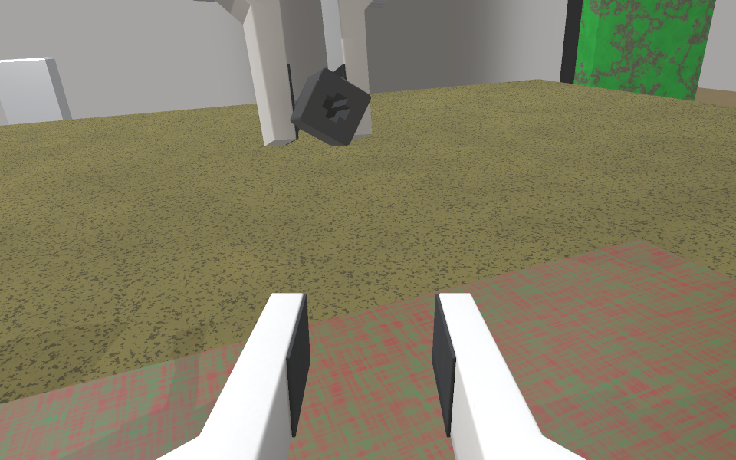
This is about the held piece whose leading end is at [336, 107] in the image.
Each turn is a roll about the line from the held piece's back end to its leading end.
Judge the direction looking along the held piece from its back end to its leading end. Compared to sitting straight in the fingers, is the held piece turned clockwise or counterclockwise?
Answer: counterclockwise
